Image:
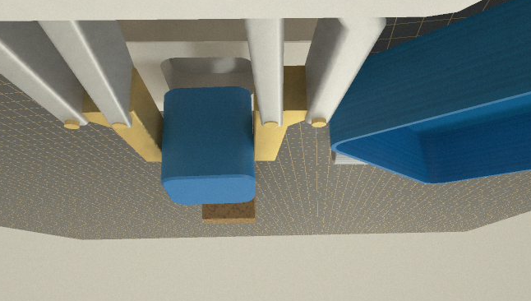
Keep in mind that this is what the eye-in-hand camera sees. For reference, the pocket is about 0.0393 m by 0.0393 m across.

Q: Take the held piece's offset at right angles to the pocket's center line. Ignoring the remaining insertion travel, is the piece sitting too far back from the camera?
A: Yes.

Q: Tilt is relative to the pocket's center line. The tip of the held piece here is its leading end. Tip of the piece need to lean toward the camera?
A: Yes
